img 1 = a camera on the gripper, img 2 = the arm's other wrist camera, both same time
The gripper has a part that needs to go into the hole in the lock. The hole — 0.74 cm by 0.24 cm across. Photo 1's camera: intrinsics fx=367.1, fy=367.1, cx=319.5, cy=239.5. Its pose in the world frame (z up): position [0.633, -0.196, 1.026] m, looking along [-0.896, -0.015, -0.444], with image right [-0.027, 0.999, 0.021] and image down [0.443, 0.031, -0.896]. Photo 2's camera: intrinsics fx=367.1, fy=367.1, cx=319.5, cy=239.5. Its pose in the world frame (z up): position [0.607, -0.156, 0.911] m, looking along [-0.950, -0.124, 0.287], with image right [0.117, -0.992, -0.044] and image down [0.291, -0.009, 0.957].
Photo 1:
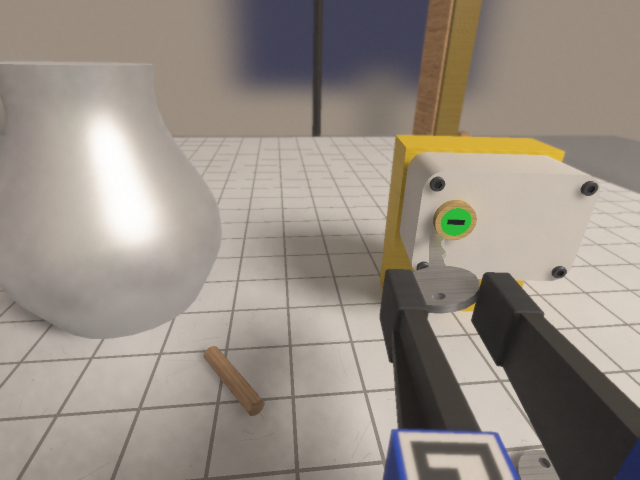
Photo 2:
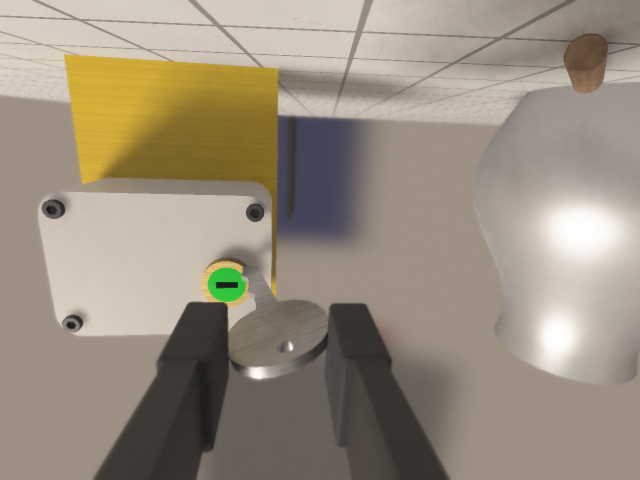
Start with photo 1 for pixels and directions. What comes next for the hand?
Swing the part's back end 14° right, pivoting on its tip. Turn it 14° clockwise, as seen from its back end. Move the part 6.9 mm right and 6.0 mm up in the image. Then guide it straight in.
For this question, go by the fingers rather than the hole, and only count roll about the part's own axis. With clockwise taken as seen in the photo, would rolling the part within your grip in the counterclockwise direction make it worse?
Yes
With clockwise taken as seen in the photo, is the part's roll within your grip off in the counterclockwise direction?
Yes
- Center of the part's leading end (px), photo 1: (438, 235)
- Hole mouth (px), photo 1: (455, 222)
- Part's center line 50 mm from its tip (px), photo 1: (439, 299)
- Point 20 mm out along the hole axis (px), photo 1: (472, 243)
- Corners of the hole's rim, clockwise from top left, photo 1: (447, 219), (465, 219), (464, 225), (446, 224)
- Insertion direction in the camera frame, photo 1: [0.03, -0.44, 0.90]
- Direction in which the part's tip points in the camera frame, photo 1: [0.27, -0.42, 0.87]
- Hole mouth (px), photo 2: (226, 284)
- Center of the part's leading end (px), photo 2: (246, 268)
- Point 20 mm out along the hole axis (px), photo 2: (218, 312)
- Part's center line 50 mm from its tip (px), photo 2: (286, 350)
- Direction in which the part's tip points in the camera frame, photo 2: [-0.35, -0.29, 0.89]
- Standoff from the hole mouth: 0.5 mm
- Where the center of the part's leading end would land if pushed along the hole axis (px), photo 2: (246, 268)
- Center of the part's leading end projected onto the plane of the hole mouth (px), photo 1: (437, 234)
